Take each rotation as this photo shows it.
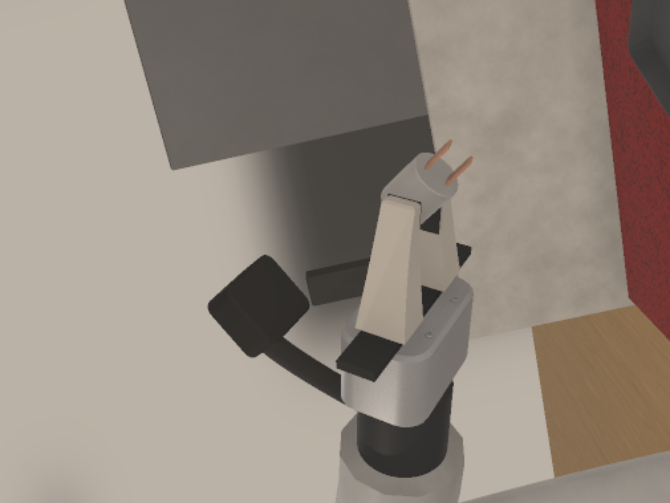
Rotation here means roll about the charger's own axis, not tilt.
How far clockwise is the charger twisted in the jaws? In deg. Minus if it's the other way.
-13
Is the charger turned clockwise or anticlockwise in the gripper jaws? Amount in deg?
Anticlockwise, 13 degrees
